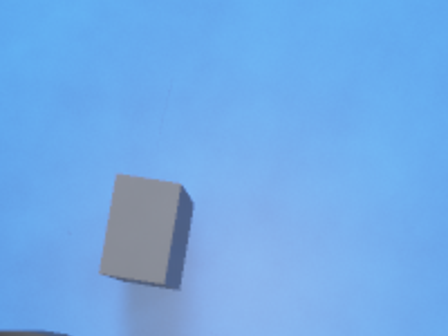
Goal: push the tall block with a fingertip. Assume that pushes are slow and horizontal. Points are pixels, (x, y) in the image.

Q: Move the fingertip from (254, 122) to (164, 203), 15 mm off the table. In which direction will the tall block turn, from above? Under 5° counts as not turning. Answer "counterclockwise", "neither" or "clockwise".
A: counterclockwise
